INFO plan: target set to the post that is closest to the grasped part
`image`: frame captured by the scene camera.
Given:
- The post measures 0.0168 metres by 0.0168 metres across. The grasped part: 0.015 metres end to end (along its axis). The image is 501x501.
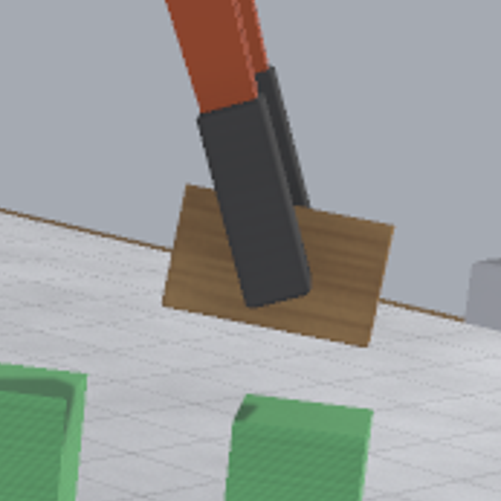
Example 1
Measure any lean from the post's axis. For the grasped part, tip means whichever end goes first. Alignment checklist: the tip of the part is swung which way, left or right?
left

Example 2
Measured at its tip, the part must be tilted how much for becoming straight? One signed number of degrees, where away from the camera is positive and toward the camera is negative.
+8°

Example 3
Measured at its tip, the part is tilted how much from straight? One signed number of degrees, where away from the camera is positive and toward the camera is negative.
-8°

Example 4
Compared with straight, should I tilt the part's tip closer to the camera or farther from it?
Farther from the camera.

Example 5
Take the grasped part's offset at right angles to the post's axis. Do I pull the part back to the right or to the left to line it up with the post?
right
